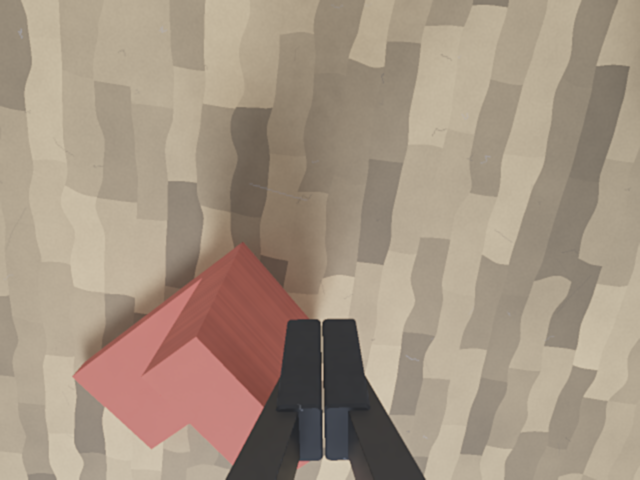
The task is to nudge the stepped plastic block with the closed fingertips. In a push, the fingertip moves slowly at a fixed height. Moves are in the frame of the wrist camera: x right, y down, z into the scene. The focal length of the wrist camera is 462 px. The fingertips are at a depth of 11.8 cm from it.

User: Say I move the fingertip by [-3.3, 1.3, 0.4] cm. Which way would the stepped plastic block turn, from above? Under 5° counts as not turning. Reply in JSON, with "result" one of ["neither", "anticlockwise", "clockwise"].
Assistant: {"result": "anticlockwise"}

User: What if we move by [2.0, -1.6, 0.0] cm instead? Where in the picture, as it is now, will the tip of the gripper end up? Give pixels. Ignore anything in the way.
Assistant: [400, 276]

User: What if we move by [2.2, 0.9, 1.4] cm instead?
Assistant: [397, 363]

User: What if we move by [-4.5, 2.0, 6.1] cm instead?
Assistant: [204, 358]

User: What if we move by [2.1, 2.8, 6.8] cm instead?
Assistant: [372, 374]

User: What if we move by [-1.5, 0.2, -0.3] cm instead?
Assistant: [263, 350]

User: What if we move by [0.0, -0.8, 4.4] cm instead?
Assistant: [321, 289]
